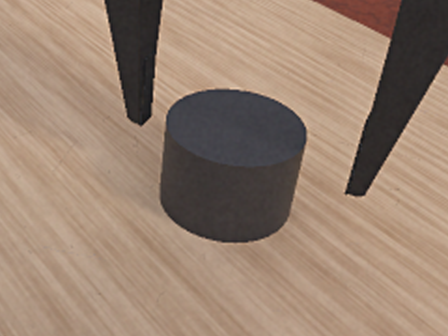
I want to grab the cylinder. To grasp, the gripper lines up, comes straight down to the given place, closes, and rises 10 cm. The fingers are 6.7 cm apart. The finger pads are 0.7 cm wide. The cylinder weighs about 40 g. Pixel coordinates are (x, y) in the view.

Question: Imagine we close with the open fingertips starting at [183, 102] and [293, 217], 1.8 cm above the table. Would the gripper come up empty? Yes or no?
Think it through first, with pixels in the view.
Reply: Way in: clear.
The fingers overlap it by 1.1 cm from their tips.
Width at the pads: 4.3 cm
Once gripped, the pads press on it head-on.
Weight: about 40 g
Center of mass: [230, 162], 0.1 cm horizontally from the middle of where it's gripped
The pads can hold that.
Answer: No
